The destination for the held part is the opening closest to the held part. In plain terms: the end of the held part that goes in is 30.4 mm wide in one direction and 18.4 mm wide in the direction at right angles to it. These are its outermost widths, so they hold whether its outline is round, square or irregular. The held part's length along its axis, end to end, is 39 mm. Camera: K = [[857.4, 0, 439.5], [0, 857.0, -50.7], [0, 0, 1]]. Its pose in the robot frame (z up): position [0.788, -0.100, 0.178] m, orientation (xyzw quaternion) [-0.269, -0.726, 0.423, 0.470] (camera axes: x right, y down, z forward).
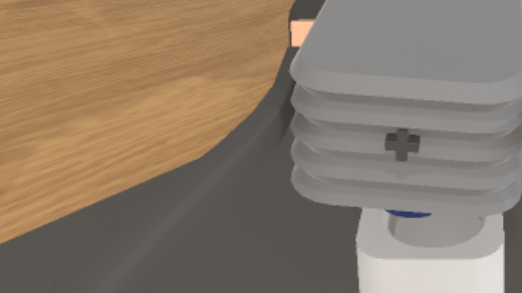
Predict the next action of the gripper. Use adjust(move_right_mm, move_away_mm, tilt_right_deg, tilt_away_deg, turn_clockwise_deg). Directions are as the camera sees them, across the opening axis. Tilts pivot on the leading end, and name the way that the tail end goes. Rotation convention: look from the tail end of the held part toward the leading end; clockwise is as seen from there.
adjust(4.7, 2.6, -4, 1, -2)

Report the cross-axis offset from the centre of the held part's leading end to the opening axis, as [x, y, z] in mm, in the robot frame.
[-4.3, 2.2, 2.4]

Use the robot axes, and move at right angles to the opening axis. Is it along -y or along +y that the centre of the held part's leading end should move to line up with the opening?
+y

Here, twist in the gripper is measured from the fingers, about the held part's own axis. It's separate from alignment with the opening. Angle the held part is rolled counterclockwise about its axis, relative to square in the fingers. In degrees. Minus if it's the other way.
-5

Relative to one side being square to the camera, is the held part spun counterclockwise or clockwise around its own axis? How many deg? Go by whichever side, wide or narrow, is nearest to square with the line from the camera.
clockwise, 5 degrees

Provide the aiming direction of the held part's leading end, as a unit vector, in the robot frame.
[-0.28, 0.32, -0.90]

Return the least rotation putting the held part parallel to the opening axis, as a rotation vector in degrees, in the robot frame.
[4, 1, -1]
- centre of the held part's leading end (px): (413, 185)
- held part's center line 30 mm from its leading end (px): (418, 61)
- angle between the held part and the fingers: 90 degrees
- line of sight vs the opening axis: 56 degrees
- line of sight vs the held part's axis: 56 degrees
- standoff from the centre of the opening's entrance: 5 mm
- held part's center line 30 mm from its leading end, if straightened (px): (408, 60)
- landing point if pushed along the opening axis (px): (414, 206)
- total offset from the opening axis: 5 mm
